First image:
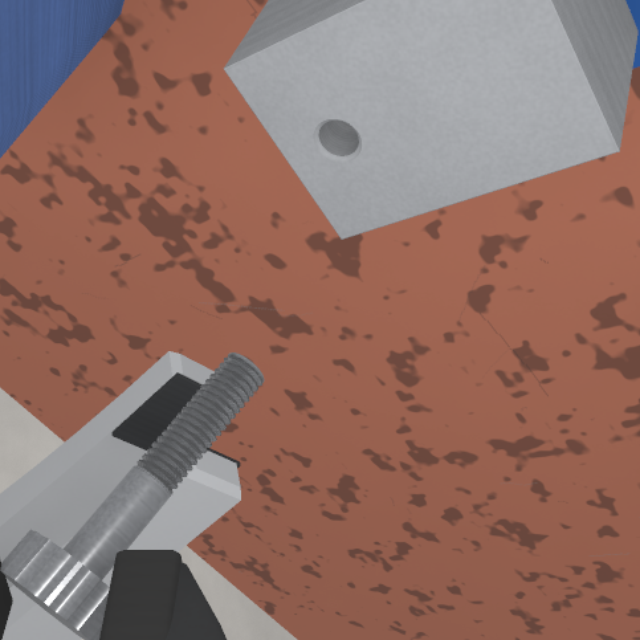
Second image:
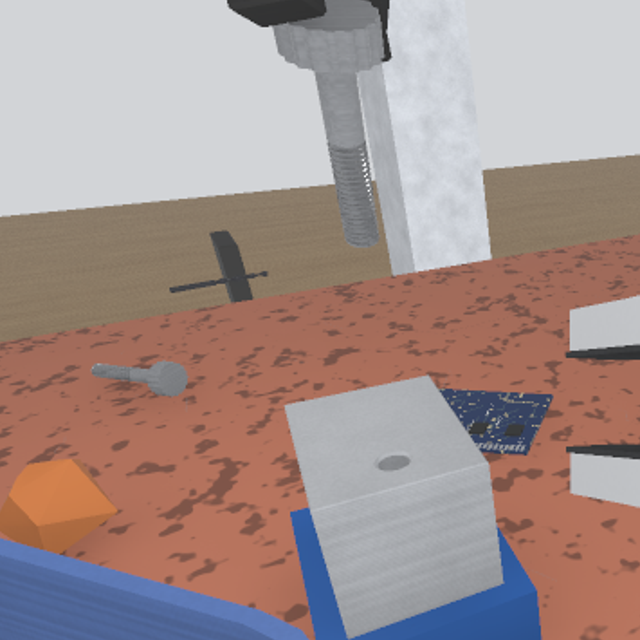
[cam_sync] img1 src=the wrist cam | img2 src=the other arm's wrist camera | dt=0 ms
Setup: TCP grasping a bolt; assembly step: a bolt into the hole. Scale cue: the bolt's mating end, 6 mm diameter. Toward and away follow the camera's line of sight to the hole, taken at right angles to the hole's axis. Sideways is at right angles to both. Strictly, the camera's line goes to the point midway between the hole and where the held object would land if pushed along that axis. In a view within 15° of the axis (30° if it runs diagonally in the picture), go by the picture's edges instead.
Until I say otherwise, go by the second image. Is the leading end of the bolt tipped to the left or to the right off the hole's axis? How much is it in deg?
1° left

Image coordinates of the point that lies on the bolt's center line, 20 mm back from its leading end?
[345, 133]

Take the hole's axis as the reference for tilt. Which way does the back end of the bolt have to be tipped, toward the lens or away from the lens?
Away from the lens

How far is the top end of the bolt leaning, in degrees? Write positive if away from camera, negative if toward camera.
-22°

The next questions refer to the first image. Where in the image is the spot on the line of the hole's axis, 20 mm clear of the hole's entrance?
[299, 220]

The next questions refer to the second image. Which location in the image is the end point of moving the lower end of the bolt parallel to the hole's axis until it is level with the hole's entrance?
[405, 457]

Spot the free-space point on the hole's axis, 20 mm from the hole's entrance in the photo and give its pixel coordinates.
[376, 376]

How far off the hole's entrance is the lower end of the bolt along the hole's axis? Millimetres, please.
47 mm

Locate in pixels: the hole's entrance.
[393, 460]

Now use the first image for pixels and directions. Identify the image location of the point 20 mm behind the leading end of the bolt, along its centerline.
[147, 486]

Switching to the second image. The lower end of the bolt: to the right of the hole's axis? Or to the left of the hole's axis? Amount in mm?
2 mm right

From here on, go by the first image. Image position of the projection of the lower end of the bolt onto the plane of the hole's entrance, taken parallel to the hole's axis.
[345, 153]

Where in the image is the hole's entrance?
[337, 141]

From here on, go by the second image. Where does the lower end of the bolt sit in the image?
[362, 238]

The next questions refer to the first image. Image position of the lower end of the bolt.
[246, 367]
